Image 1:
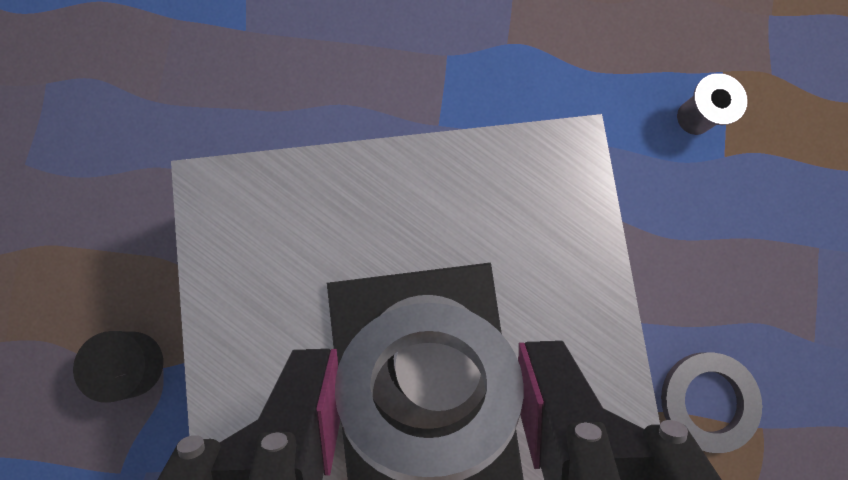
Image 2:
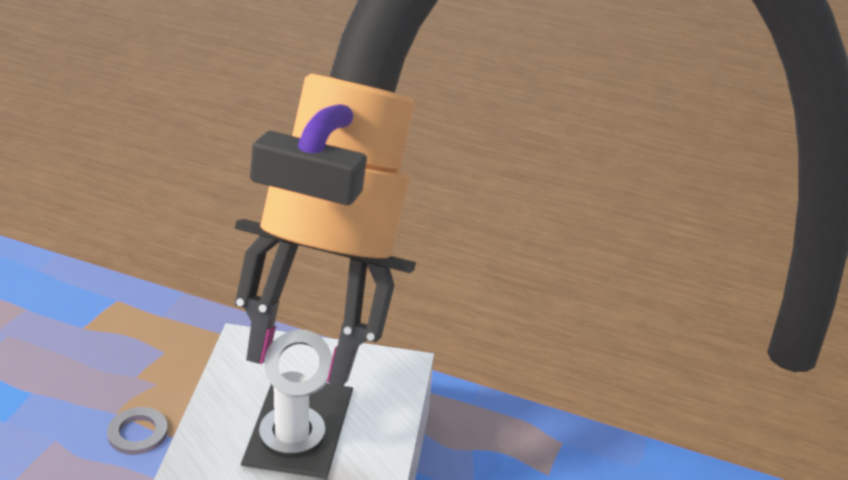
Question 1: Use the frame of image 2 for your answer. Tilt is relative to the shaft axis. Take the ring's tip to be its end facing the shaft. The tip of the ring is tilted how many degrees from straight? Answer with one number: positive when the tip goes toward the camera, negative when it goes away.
-30.4°
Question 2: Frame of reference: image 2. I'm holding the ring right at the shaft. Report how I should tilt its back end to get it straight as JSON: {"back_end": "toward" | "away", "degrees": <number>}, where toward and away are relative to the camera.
{"back_end": "away", "degrees": 30.4}
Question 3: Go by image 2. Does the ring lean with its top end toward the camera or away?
toward
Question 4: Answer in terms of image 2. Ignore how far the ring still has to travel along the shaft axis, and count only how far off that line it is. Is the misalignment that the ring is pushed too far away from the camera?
Yes
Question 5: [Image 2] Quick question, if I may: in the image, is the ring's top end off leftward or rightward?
It is off 7.0° leftward.
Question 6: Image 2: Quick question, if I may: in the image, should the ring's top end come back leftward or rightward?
It should come back 7.0° rightward.
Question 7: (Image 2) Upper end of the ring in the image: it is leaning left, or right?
left
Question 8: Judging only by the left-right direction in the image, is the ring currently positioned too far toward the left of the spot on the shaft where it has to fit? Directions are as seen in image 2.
No
